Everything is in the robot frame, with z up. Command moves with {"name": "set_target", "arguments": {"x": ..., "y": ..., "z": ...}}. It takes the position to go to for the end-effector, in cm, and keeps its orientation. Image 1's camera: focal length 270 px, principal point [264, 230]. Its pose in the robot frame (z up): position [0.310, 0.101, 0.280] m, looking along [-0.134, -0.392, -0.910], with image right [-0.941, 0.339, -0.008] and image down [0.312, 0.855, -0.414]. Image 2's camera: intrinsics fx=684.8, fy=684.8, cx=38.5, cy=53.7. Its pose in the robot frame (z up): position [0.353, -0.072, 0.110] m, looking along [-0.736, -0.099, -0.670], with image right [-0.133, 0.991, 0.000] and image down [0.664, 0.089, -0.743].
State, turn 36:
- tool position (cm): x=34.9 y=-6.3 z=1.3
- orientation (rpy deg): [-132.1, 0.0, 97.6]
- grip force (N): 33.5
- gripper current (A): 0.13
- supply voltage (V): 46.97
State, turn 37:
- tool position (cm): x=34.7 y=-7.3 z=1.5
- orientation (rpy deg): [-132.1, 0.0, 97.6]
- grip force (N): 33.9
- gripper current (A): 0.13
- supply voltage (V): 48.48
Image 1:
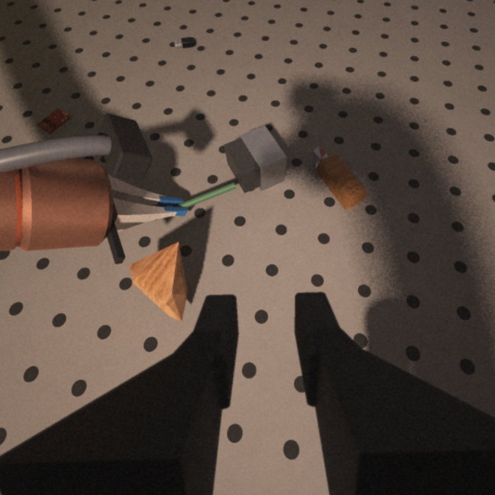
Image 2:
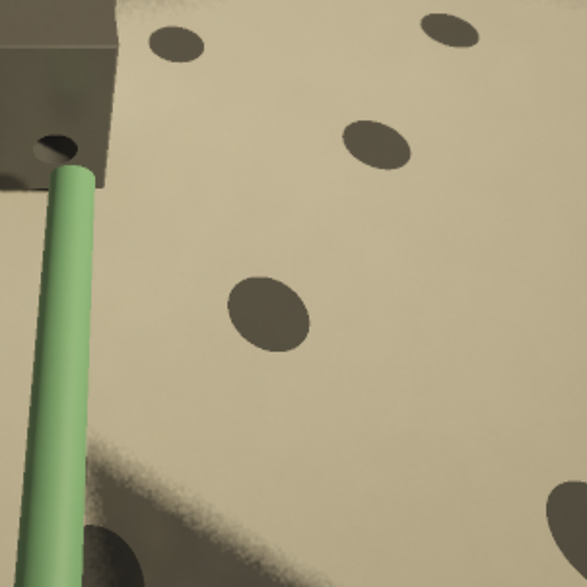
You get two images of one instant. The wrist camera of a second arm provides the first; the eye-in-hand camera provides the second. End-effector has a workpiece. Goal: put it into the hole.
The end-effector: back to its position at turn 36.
{"name": "set_target", "arguments": {"x": 34.9, "y": -6.3, "z": 1.3}}
